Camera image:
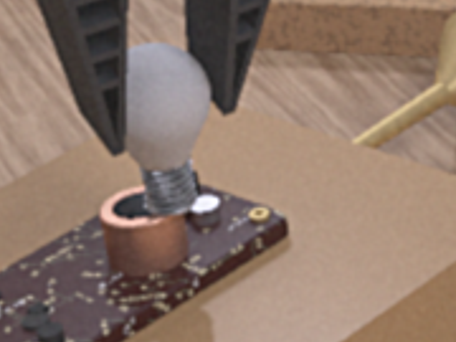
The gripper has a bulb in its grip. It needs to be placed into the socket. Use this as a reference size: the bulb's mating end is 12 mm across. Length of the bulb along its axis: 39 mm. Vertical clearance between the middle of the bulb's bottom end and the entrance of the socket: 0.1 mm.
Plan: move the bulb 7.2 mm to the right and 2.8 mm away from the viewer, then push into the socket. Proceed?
Not yet. That move goes the wrong way. Move the bulb 7.2 mm to the left and 2.8 mm away from the viewer. Then guide it straight in.
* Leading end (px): [172, 204]
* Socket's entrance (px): [140, 205]
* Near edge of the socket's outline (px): [142, 218]
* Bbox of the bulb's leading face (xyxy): [147, 191, 197, 216]
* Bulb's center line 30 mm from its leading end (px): [152, 86]
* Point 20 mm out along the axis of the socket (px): [126, 127]
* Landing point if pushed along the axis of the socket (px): [172, 204]
